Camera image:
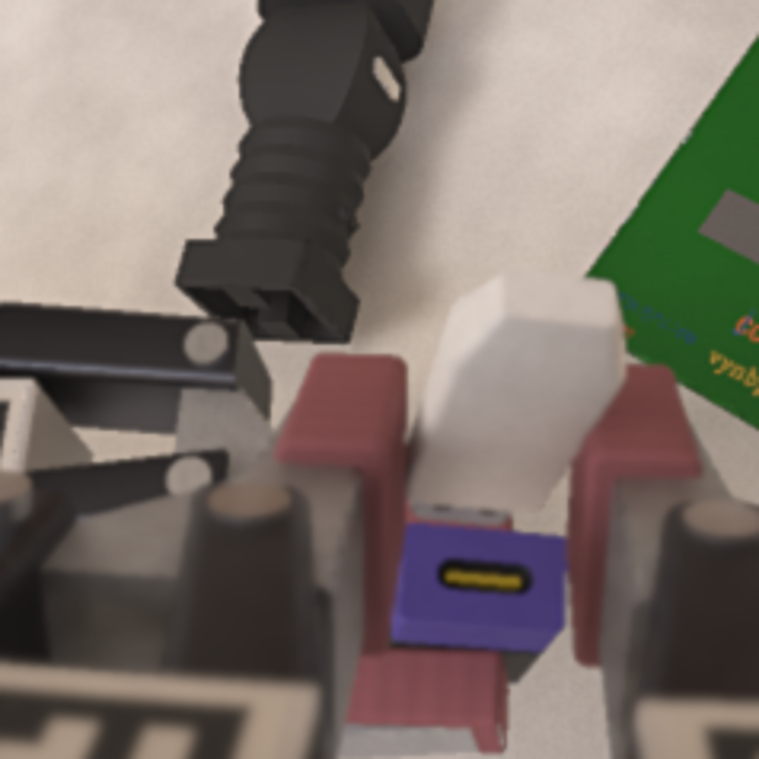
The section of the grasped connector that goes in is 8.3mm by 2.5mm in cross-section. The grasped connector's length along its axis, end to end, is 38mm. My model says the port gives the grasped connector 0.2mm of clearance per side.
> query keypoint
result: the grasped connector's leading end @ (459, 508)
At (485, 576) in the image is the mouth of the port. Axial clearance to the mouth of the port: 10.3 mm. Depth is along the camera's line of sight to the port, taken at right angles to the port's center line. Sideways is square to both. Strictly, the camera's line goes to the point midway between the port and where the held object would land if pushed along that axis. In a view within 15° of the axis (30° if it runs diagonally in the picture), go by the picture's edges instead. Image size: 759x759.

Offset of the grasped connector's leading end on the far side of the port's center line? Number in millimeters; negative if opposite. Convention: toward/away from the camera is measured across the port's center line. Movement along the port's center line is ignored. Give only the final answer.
0.9
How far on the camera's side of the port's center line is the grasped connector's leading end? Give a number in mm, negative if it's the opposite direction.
-0.9
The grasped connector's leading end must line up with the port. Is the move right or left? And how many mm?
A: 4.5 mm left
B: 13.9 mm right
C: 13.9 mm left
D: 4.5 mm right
D
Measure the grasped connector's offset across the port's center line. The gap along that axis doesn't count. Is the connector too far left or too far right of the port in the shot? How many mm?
Left, 4.5 mm
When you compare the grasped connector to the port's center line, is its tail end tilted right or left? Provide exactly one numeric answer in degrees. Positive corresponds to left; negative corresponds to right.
-1
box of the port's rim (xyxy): [436, 558, 533, 595]
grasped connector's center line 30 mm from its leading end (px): (533, 353)
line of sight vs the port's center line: 19°
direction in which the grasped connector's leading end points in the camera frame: [-0.10, 0.37, 0.92]
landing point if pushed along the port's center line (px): (443, 546)
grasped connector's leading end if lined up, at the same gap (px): (504, 541)
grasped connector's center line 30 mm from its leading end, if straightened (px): (524, 352)
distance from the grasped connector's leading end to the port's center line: 4.6 mm
